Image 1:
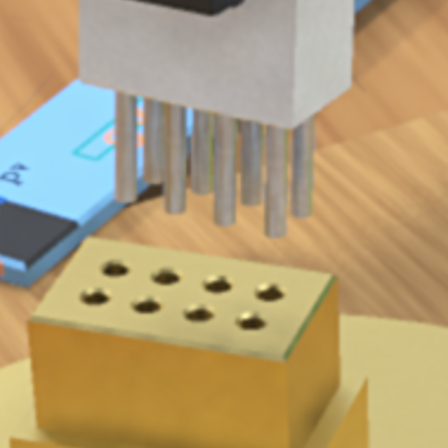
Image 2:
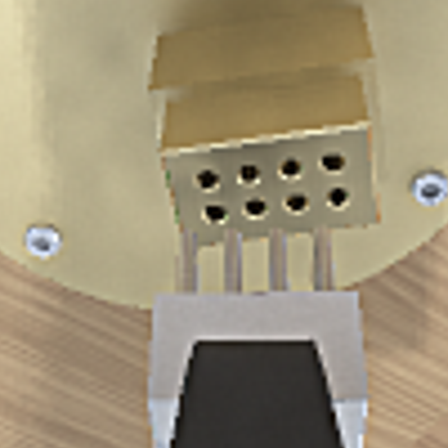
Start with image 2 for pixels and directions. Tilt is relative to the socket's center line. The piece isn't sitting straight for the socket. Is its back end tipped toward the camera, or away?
Away

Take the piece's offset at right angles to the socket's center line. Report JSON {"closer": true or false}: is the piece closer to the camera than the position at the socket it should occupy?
{"closer": false}

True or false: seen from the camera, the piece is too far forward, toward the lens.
False

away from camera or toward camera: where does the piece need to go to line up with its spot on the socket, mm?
toward camera, 2 mm

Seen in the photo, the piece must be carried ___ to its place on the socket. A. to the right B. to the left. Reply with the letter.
A

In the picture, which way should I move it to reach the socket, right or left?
right

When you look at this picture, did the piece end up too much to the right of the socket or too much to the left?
left

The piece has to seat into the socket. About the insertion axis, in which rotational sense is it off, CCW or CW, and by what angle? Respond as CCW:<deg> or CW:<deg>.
CW:8

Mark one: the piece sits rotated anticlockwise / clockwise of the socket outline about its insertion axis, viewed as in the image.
clockwise

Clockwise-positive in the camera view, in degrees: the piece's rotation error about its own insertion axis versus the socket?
8°
